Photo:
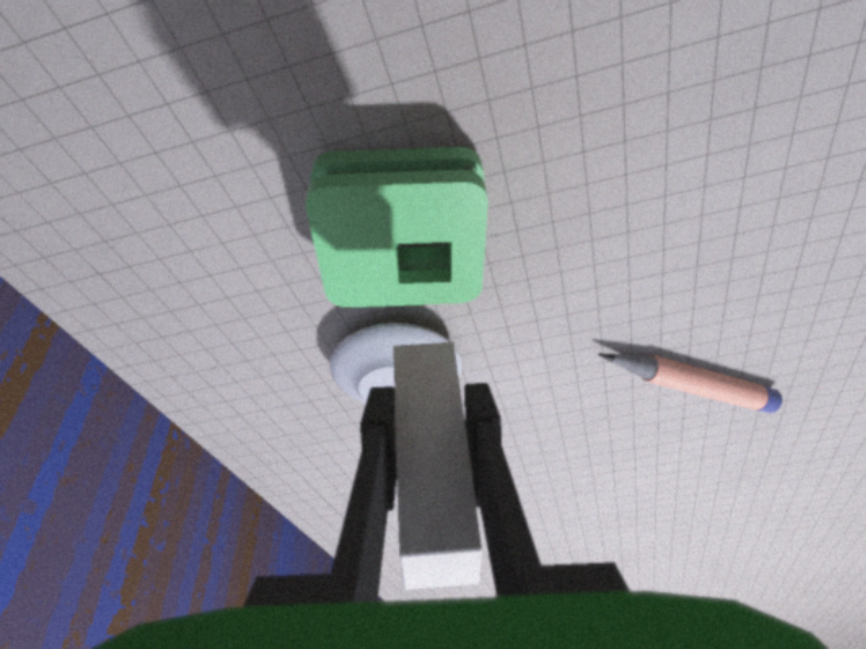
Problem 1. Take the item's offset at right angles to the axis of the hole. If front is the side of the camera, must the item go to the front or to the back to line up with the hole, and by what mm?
To the front, 6.3 mm.
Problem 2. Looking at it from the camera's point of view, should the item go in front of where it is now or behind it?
front
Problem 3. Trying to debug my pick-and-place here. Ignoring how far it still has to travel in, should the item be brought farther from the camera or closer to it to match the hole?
Closer
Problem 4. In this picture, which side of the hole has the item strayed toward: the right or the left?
It has strayed toward the left.
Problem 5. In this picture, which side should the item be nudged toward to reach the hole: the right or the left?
It should be nudged toward the right.
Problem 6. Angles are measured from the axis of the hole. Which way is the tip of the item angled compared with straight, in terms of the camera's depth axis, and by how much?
Away from the camera, 5°
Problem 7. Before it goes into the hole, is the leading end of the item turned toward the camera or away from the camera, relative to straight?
away
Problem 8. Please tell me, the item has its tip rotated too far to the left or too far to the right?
Too far to the left.
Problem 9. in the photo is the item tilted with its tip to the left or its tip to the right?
left
